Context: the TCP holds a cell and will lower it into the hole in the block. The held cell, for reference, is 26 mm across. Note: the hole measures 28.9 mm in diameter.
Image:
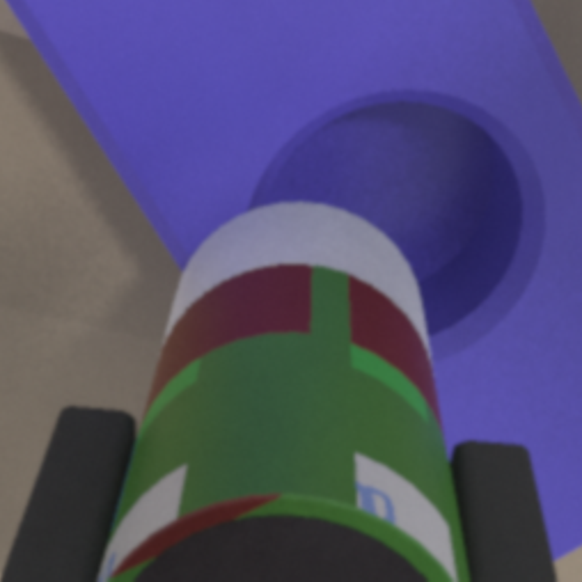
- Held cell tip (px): (298, 317)
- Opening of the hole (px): (397, 235)
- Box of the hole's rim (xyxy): [263, 108, 528, 355]
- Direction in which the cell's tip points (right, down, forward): [0.00, -0.20, 0.98]
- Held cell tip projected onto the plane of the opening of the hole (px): (295, 307)
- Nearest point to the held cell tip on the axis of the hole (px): (401, 244)

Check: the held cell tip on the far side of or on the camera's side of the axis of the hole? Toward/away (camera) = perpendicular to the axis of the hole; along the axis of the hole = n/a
Far side

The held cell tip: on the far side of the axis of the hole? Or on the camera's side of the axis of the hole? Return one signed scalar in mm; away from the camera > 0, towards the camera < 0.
3.9

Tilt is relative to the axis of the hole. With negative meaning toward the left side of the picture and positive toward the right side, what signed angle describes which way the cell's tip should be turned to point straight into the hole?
-7°

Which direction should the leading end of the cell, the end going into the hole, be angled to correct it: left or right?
left

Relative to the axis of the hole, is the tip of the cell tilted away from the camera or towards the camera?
Away
